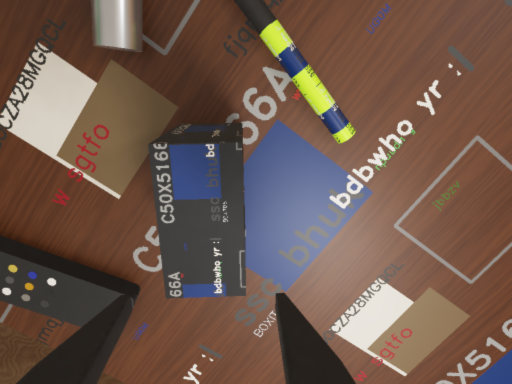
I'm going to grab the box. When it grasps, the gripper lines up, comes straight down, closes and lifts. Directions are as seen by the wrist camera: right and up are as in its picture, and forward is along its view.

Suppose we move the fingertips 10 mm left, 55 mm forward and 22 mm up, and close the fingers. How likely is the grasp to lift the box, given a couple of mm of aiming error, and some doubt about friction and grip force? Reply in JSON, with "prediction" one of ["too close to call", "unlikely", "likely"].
{"prediction": "too close to call"}

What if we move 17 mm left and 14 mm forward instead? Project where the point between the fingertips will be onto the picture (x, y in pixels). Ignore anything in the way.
[172, 292]

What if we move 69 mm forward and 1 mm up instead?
[220, 264]

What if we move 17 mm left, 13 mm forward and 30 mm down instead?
[172, 357]

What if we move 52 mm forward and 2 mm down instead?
[217, 276]

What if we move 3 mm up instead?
[203, 294]

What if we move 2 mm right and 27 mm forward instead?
[216, 284]

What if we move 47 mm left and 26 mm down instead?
[95, 361]

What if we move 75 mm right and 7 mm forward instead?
[371, 296]
